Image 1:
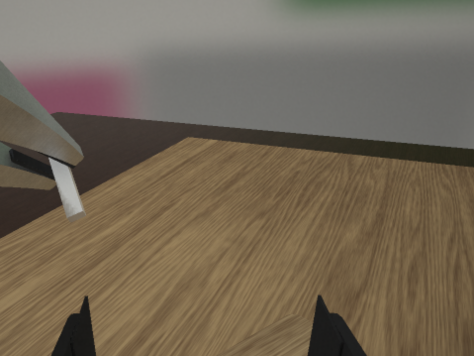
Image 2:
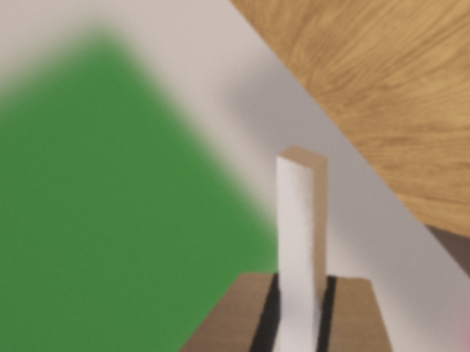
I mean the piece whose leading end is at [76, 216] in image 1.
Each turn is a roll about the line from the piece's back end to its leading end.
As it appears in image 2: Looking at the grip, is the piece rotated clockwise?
Yes
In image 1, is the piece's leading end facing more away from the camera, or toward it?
Toward
